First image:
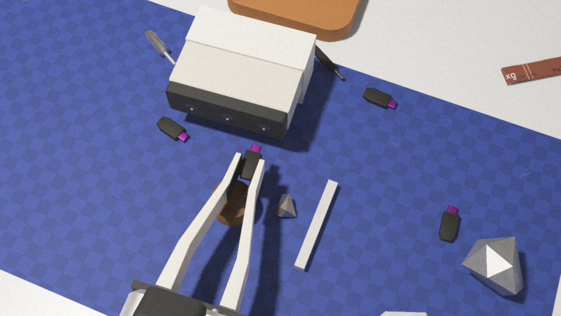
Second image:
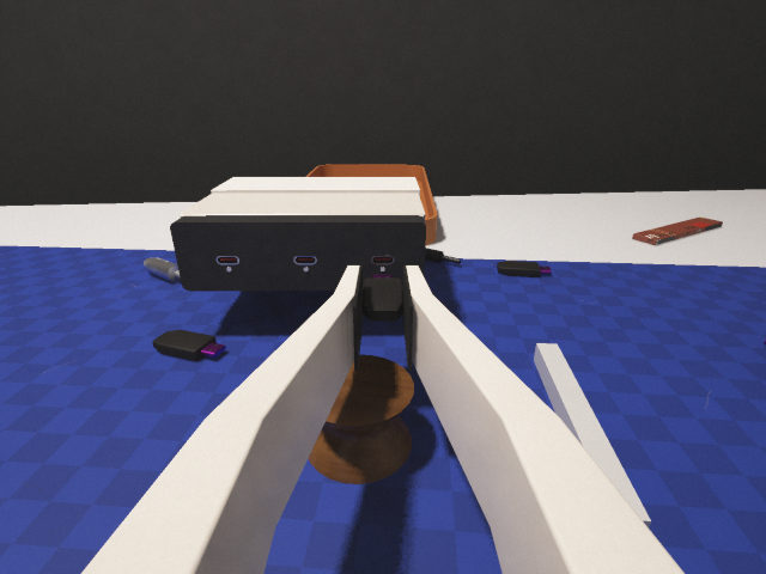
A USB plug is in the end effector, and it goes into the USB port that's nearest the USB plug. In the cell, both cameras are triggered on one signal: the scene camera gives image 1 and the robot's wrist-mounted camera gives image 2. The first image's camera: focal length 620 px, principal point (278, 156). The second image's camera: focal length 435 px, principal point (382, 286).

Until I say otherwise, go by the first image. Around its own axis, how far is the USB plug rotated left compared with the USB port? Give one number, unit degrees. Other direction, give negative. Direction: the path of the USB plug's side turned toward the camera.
0
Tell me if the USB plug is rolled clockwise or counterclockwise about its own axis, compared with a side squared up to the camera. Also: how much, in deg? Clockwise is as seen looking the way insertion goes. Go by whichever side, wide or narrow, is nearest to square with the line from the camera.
Unclear from this view: somewhere between 28° clockwise and 19° counterclockwise. A closer look or another angle would help.
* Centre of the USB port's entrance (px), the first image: (263, 126)
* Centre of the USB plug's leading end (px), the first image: (256, 145)
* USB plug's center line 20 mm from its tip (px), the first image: (249, 166)
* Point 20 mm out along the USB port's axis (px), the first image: (256, 147)
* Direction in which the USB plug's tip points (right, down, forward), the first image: [0.29, -0.86, 0.41]
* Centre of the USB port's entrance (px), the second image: (382, 260)
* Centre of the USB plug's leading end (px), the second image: (382, 277)
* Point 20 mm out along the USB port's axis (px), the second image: (382, 278)
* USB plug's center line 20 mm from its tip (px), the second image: (383, 300)
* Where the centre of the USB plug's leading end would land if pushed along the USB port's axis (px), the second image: (382, 260)
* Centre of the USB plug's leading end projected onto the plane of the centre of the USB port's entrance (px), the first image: (263, 126)
